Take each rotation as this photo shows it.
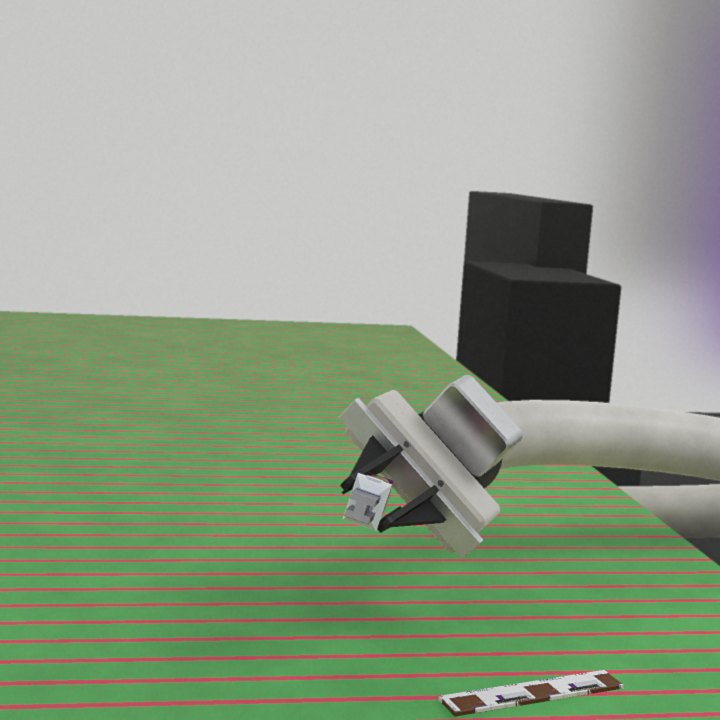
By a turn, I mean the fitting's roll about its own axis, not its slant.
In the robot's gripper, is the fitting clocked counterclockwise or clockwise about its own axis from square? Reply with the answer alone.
counterclockwise
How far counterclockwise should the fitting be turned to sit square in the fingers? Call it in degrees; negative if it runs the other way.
-29
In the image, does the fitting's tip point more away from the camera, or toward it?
toward
